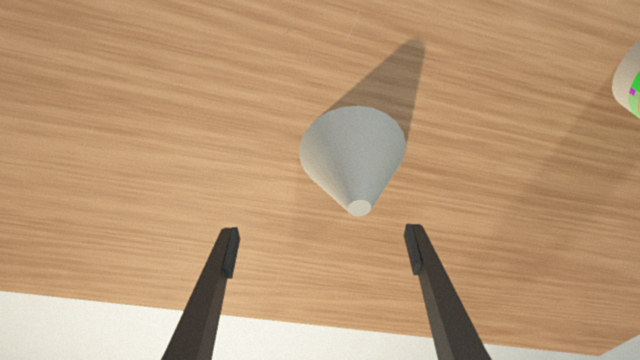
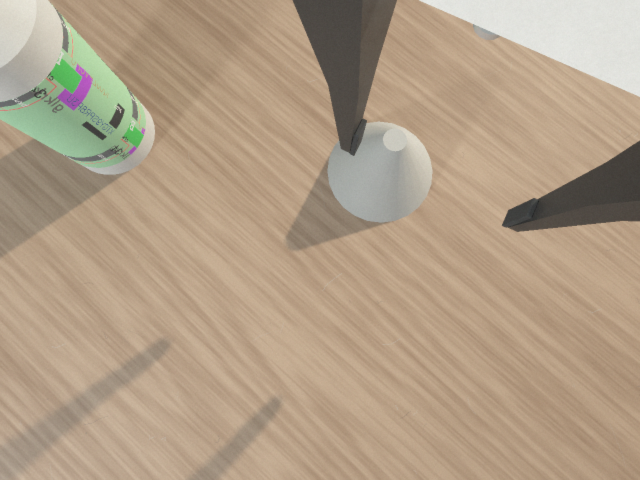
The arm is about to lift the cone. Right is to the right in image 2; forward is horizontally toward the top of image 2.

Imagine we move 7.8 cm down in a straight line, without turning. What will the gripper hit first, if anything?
Nothing
